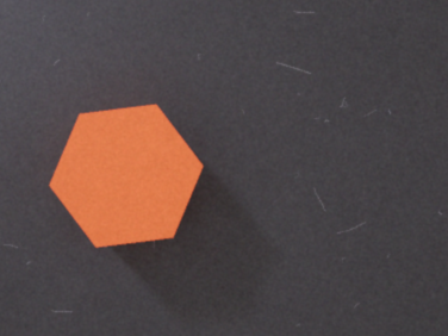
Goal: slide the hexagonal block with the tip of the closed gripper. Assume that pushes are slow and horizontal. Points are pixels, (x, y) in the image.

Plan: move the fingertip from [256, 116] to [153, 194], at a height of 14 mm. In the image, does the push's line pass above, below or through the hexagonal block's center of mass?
Below it

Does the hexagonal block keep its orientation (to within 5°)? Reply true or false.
false
